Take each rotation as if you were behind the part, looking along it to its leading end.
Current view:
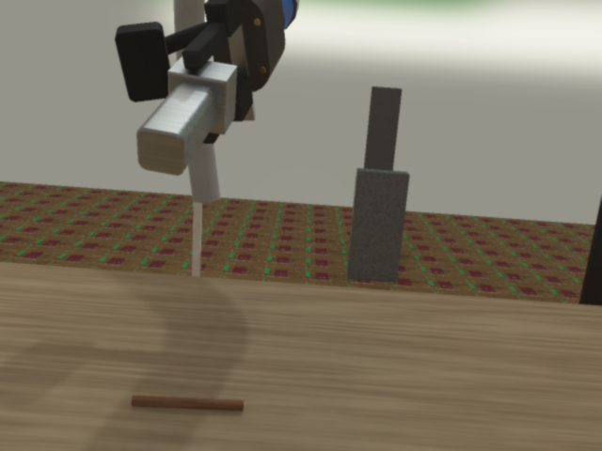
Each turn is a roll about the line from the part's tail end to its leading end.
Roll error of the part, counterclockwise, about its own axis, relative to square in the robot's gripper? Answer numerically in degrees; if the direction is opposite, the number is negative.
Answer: 11

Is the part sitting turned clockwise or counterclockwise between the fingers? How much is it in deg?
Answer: 11° counterclockwise
